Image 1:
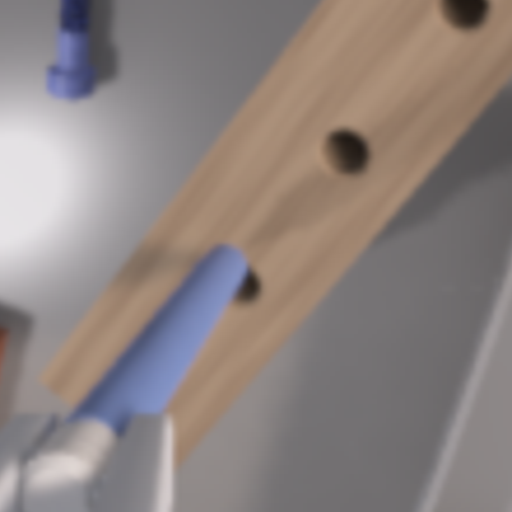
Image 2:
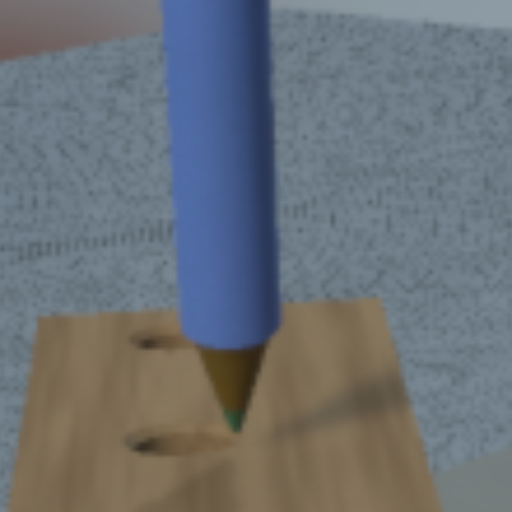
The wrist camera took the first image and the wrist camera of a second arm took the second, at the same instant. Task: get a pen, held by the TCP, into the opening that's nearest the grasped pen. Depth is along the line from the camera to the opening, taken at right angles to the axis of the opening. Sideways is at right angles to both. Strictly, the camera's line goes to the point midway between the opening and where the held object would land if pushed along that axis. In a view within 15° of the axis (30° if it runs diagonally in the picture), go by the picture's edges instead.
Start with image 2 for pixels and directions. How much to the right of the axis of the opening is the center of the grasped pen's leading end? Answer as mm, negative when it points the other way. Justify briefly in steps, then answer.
Leading end at [236, 429], opening at [183, 438]
Gap along the axis ≈ 1.8 mm
Pushed straight in, it lands at [237, 452]
Its miss has a component of 52.8 px right
Scale that way ≈ 12.88 px/mm
Offset = 52.8 / 12.88 = 4.1 mm
Final answer: 4.1
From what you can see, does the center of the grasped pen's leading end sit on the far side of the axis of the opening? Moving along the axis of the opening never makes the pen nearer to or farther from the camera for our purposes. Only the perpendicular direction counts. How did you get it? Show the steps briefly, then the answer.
Image 2: leading end at [236, 429], opening at [183, 438]
Image 1: leading end at [231, 256], opening at [237, 285]
Let g be the gap along the axis, d the offset away from image 2's camera, and s the offset to the right in image 2
s ≈ 4.1 mm
In image 2 it looks 0.4 mm out along the axis: 0.96 g + 0.28 d = 0.4
In image 1 it looks -3.5 mm out along the axis: 0.51 g + 0.86 d - 0.05 s = -3.5
Solving: g = 1.9 mm, d = -4.9 mm
Final answer: no
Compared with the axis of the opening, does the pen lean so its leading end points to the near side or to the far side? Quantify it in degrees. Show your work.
If it were straight, the pen would be seen about 74° from end-on
It's seen about 58° from end-on
Its tail end leans 74 - 58 = 16° to the near side, so its leading end points to the far side
Final answer: far side, 16 degrees
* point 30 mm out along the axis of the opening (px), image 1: [180, 367]
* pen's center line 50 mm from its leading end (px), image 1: [180, 326]
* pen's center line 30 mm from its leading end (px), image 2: [218, 70]
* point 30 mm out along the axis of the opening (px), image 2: [160, 53]
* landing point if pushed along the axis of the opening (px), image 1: [234, 251]
